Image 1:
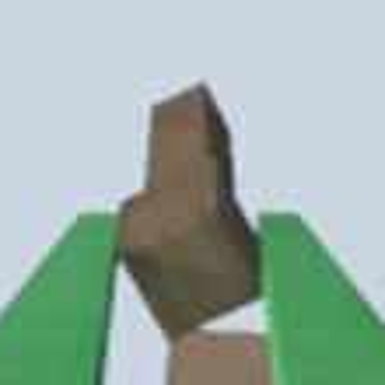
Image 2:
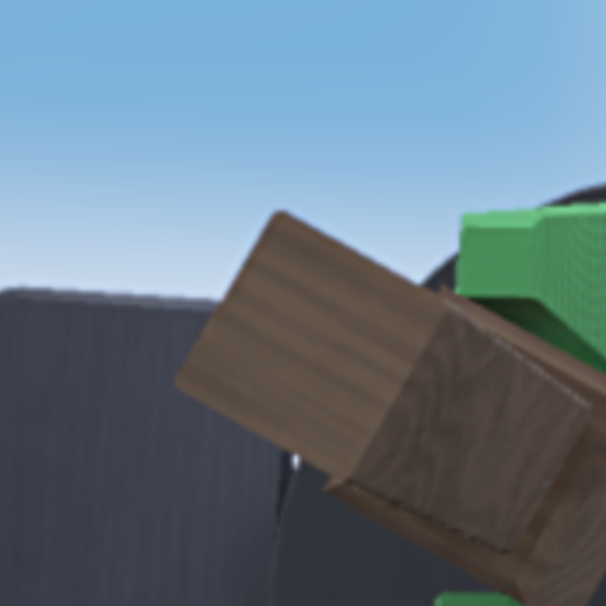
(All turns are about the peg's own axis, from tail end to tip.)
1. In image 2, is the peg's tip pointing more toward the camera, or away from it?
toward
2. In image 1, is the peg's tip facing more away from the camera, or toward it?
away
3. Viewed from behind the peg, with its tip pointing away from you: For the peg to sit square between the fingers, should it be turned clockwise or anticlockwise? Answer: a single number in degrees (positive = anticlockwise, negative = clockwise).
-27
